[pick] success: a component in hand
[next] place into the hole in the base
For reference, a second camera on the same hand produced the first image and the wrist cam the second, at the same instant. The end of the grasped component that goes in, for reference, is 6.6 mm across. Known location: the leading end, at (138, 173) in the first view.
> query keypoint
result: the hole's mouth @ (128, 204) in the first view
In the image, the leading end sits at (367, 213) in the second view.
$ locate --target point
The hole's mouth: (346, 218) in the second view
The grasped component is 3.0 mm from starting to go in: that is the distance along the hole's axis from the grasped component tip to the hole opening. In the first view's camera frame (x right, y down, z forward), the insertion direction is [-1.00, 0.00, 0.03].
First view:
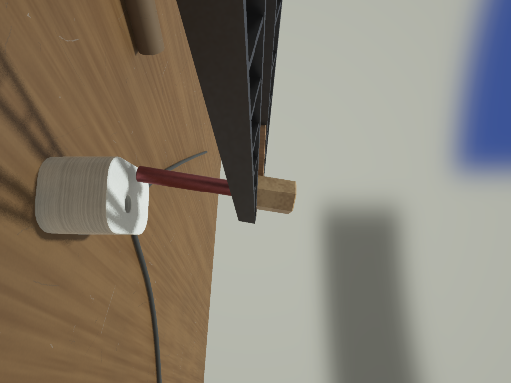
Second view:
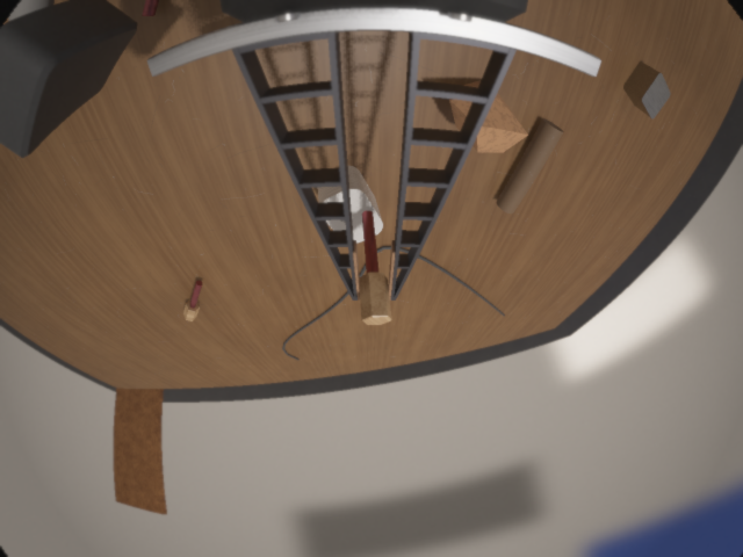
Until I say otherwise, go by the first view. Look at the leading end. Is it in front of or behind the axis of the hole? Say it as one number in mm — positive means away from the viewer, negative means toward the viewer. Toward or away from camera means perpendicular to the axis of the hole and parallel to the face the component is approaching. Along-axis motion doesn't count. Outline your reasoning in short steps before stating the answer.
The first view: leading end at (138, 173), hole at (128, 204)
The second view: leading end at (367, 213), hole at (346, 218)
Let g be the gap along the axis, d the offset away from the first view's camera, and s the offset downward in the first view
s ≈ -12.5 mm
In the first view it looks 3.5 mm out along the axis: 0.93 g + 0.37 d + 0.02 s = 3.5
In the second view it looks 12.3 mm across the axis (right is positive): 0.49 d - 0.87 s = 12.3
Solving: g = 2.9 mm, d = 2.9 mm
Answer: +2.9
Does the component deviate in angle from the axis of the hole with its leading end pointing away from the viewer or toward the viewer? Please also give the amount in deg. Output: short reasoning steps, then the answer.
If it were straight, the component would be seen about 70° from end-on
It's seen about 74° from end-on
Its back end leans 74 - 70 = 4° away from the viewer, so its leading end points toward the viewer
Answer: 4 deg toward
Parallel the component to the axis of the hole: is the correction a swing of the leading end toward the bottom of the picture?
Yes
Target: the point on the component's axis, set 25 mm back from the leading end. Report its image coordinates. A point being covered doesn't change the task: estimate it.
(199, 183)
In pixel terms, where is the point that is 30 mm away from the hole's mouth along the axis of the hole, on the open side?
(203, 204)
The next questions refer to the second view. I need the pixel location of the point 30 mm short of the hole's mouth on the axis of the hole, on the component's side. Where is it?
(353, 256)
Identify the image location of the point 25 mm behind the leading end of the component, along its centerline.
(370, 249)
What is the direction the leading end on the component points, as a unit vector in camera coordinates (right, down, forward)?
[-0.08, -0.91, 0.41]
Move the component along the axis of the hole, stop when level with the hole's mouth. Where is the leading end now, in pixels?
(366, 210)
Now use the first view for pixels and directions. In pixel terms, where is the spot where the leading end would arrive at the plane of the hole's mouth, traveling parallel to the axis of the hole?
(131, 173)
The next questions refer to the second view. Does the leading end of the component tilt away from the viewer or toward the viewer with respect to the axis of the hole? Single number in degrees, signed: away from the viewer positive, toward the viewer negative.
-8
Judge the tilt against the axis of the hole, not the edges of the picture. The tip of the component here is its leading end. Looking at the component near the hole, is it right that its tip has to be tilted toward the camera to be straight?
No
